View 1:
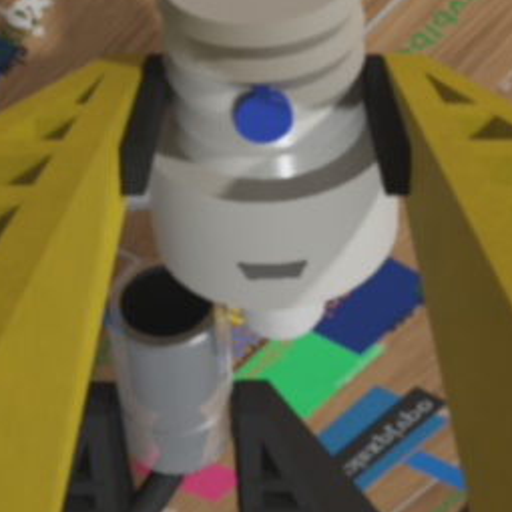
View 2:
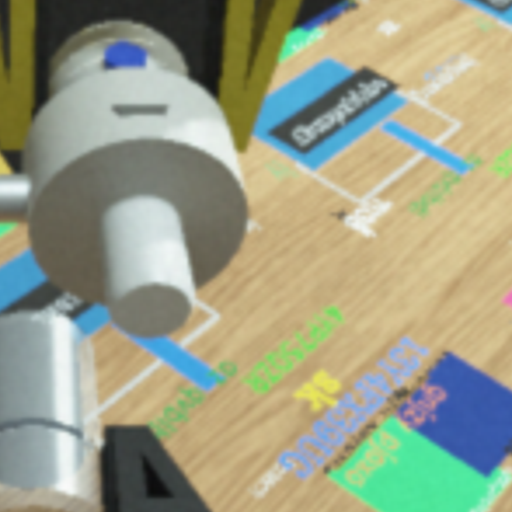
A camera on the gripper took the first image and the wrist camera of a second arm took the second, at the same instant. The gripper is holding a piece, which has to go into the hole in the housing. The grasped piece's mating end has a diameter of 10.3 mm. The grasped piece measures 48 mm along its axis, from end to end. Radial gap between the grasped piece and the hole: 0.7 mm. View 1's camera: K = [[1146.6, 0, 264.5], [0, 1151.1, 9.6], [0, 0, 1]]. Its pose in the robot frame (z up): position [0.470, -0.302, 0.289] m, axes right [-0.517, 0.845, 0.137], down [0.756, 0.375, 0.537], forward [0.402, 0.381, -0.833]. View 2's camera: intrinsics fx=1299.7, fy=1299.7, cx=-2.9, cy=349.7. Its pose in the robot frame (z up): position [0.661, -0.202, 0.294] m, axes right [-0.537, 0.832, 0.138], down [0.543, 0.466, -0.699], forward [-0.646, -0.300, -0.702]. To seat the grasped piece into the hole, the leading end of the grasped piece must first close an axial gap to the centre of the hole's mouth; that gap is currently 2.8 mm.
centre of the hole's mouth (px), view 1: [166, 299]
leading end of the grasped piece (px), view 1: [281, 310]
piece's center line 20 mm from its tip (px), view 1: [272, 184]
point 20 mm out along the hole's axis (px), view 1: [153, 180]
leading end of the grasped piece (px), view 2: [152, 311]
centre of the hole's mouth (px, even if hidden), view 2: [28, 355]
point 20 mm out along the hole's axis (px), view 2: [26, 240]
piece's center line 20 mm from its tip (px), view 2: [133, 203]
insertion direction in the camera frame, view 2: [0.00, 0.73, -0.68]
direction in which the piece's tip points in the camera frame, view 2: [0.03, 0.71, -0.70]
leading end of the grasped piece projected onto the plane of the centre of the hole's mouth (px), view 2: [154, 328]
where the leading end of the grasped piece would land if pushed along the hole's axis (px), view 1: [282, 326]
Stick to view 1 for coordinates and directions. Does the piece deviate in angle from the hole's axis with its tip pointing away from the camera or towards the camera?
towards
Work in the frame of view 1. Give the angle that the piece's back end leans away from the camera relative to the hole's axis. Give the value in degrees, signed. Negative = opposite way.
+2
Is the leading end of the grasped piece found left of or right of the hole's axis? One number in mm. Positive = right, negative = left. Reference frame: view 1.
+13.9
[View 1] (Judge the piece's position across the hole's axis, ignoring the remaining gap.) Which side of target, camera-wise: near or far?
Near.
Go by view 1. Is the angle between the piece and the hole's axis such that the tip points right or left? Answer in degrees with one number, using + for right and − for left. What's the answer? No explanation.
+2
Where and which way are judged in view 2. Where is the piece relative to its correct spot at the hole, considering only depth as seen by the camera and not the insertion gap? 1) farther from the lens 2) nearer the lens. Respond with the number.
2
